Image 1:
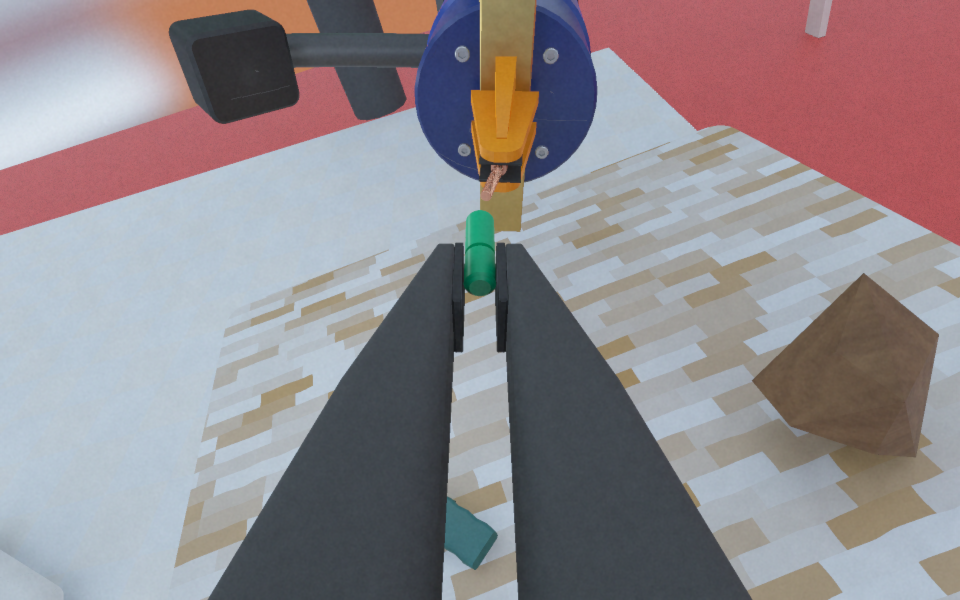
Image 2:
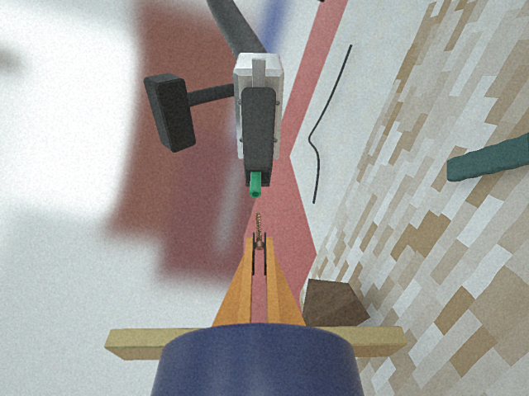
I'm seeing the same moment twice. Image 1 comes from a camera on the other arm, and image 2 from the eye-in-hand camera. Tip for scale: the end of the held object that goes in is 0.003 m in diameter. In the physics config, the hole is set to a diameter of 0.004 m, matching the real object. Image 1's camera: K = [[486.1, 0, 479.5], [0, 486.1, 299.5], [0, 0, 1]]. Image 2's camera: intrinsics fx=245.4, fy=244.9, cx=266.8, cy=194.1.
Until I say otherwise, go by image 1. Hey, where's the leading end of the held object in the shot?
(485, 196)
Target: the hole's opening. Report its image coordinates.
(480, 221)
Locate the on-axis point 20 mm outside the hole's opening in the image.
(480, 178)
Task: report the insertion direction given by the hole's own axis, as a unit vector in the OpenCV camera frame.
[0.00, 0.69, -0.73]
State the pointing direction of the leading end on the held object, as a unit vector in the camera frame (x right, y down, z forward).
[-0.23, 0.63, -0.74]
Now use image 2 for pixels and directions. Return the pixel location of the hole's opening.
(255, 194)
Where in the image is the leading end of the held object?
(257, 213)
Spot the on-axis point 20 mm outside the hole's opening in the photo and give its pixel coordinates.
(254, 220)
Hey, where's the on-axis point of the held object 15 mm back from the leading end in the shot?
(259, 239)
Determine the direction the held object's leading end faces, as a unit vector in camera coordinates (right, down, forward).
[-0.06, -0.81, 0.59]
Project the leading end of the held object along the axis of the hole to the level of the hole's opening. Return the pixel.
(258, 196)
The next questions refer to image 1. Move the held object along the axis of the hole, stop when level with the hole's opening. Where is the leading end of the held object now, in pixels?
(486, 226)
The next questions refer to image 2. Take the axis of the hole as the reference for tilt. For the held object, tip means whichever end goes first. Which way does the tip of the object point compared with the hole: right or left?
Left
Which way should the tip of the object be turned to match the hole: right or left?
Right
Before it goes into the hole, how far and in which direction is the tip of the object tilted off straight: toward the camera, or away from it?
13.0° toward the camera
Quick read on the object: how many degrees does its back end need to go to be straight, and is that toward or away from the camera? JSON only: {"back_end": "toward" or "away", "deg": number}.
{"back_end": "toward", "deg": 13.0}
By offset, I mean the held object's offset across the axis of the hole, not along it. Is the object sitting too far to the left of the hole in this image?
No
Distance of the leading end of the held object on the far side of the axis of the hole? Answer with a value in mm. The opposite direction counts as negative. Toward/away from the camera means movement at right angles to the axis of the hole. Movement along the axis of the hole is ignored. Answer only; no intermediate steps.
1
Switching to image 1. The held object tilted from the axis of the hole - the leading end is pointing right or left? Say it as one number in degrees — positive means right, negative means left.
-13.0
